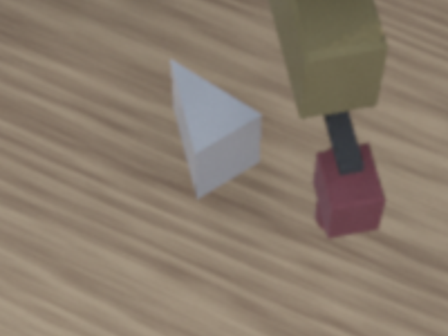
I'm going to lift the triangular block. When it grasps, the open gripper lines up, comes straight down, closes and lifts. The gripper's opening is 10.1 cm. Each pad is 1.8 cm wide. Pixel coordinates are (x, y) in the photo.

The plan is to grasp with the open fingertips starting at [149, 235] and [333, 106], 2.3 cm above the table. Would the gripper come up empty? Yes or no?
Yes
